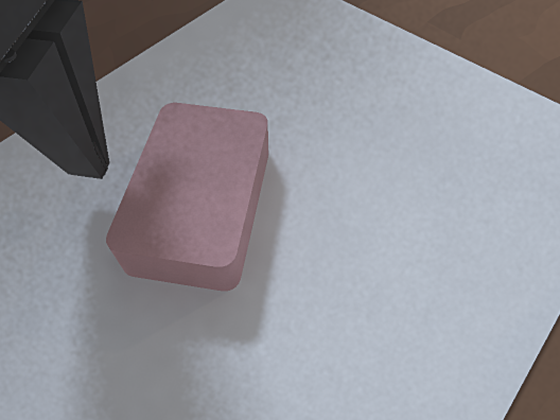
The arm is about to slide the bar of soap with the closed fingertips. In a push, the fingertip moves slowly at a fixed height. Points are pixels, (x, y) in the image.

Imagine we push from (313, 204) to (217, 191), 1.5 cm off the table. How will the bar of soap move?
It slides along with almost no turn.
